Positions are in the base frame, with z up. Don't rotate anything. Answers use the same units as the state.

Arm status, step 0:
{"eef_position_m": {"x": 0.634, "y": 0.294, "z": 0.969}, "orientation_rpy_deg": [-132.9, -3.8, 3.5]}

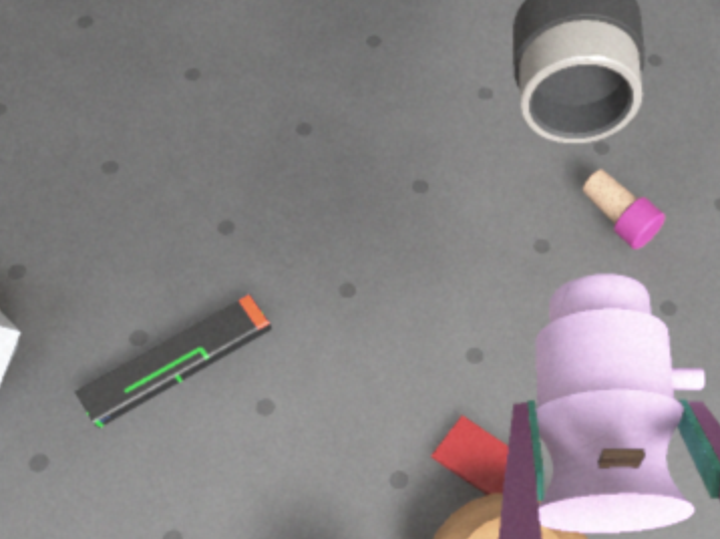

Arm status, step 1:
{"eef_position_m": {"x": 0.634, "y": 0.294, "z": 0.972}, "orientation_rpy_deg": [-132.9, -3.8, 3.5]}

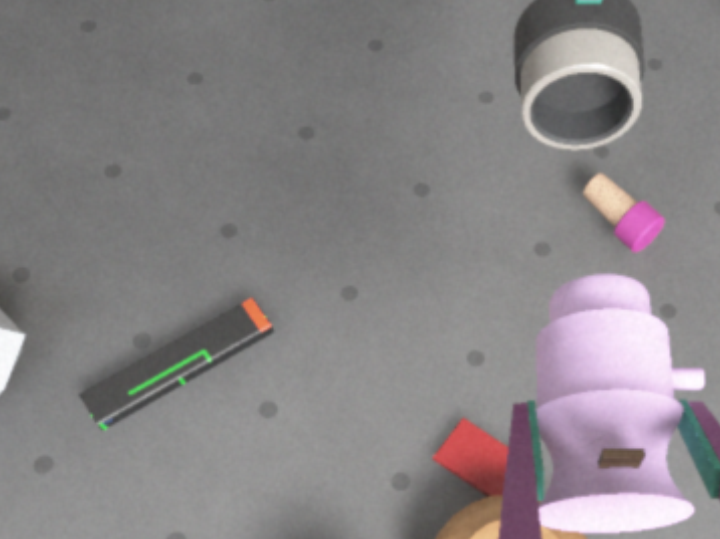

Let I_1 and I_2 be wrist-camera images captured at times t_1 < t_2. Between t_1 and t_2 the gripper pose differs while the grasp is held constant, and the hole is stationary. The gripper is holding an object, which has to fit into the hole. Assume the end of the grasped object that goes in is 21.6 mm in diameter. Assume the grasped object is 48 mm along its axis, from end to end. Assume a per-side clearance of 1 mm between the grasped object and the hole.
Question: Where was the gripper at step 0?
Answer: {"x": 0.634, "y": 0.294, "z": 0.969}
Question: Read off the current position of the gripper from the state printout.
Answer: {"x": 0.634, "y": 0.294, "z": 0.972}
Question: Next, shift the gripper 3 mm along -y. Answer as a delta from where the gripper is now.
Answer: {"x": 0.000, "y": -0.003, "z": 0.000}
